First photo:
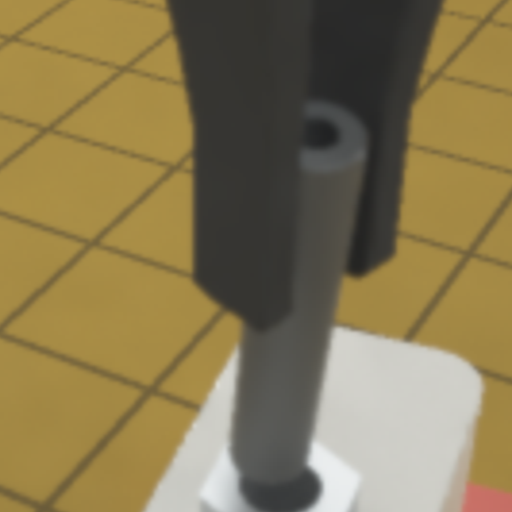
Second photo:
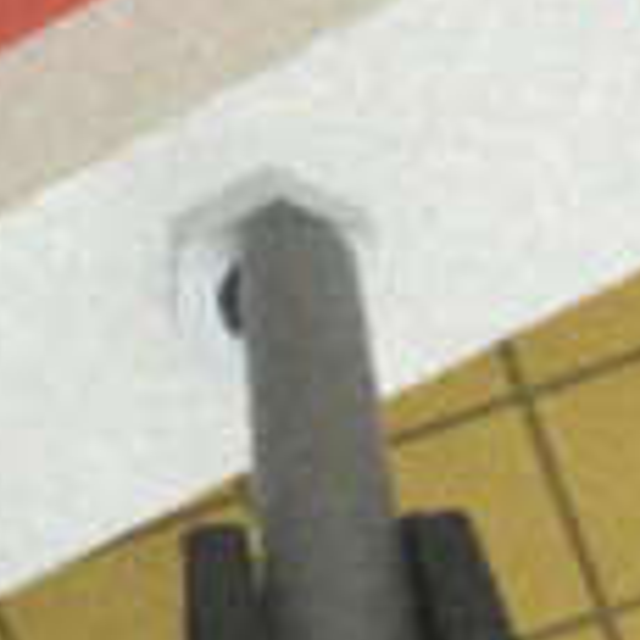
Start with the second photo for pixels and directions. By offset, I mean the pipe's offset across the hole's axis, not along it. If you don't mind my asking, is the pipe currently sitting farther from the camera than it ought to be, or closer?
closer
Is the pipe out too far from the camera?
No
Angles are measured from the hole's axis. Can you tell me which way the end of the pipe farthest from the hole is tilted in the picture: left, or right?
Left
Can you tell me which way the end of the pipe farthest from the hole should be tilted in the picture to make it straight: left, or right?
Right
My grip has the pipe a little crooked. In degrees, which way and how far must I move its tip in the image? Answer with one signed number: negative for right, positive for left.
7°
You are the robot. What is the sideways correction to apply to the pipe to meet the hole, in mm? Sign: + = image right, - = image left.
-2.1 mm
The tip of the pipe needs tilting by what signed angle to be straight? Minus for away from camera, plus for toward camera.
-8°
